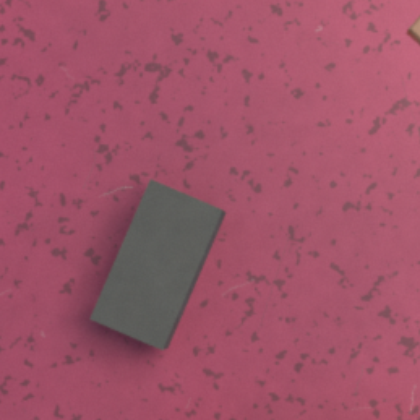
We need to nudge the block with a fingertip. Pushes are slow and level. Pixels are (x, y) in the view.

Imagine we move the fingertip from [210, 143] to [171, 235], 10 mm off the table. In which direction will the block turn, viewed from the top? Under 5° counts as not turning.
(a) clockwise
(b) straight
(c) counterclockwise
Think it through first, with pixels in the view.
In the view, it goes mostly down.
The center of mass is at [159, 264].
The push's line passes through the center of mass.
Pushing down, through the center of mass, slides it with almost no turn.
Answer: b
